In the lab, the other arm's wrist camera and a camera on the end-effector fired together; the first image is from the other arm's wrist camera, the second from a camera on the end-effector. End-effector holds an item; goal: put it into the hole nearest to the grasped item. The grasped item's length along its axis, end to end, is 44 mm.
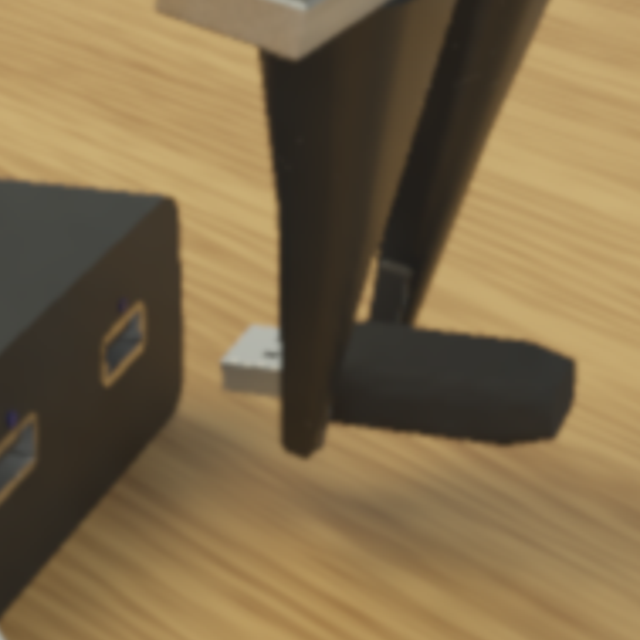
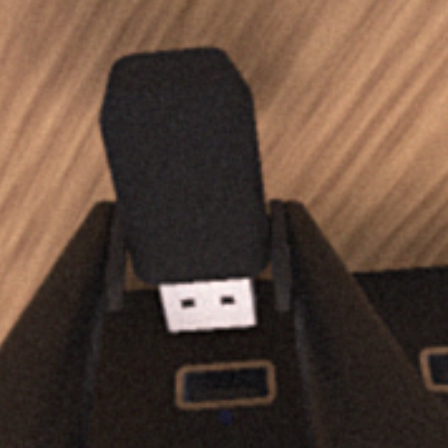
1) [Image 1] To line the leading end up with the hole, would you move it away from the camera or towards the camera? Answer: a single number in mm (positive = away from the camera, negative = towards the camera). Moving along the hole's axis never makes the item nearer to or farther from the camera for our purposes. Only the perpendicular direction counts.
0.0

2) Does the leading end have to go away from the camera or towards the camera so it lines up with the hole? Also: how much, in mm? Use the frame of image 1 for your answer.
0.0 mm

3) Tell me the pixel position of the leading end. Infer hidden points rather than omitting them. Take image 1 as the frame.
[236, 357]

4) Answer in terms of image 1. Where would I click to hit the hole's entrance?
[123, 343]

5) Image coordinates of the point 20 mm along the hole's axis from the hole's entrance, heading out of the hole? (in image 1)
[266, 361]

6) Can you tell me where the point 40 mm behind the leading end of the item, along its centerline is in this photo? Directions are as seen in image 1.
[536, 395]

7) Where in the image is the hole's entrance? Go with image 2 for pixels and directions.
[225, 384]

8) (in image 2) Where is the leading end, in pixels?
[212, 315]

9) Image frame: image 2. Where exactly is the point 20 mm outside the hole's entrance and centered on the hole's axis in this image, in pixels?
[208, 295]

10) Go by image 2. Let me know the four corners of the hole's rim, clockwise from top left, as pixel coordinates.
[182, 372], [267, 366], [269, 397], [182, 403]

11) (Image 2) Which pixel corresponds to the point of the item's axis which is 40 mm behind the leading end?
[173, 93]

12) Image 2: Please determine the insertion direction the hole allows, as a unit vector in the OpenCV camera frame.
[0.13, 0.83, 0.55]

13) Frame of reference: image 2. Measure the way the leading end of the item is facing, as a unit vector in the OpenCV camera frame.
[0.12, 0.83, 0.55]

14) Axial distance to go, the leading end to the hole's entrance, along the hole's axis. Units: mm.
15.8 mm

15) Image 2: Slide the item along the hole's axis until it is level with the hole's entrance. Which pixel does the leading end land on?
[225, 384]

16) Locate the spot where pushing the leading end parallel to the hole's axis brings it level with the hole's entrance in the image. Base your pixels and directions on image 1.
[123, 343]
